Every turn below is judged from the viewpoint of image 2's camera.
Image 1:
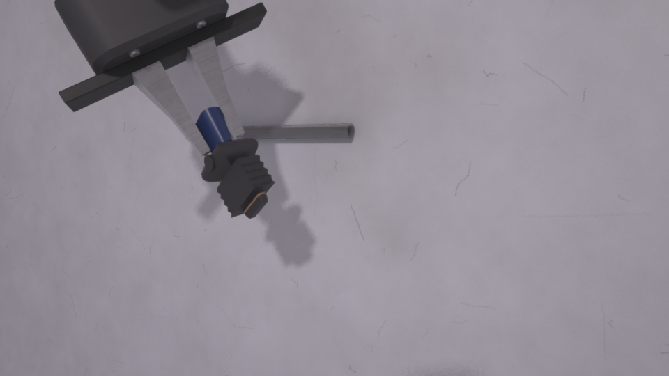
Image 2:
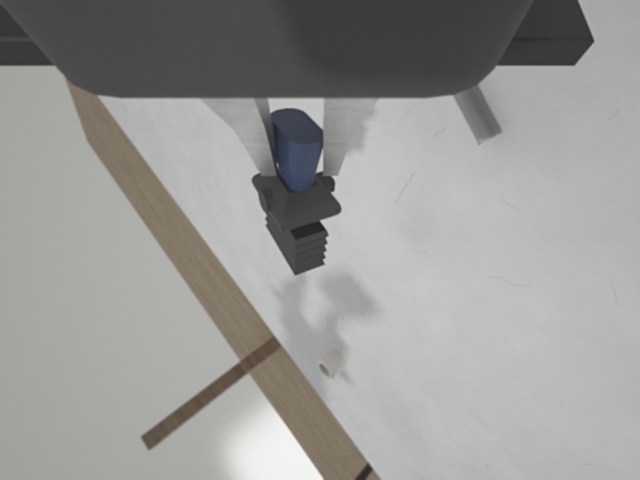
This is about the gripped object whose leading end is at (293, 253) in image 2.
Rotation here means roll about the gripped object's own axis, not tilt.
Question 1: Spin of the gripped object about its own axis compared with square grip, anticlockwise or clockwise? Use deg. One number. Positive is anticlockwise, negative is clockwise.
28
